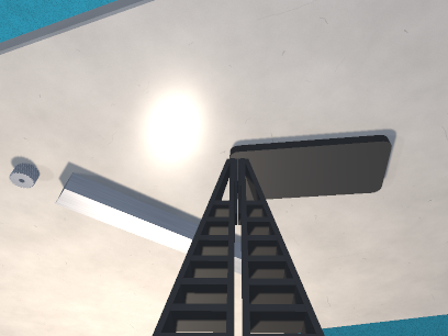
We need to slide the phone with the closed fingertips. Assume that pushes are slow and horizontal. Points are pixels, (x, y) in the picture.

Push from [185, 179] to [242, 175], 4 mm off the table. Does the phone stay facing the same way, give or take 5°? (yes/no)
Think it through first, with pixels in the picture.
In the picture, it goes mostly right.
The center of mass is at [307, 170].
The push's line passes through the center of mass.
Pushing right, through the center of mass, slides it with almost no turn.
Answer: yes
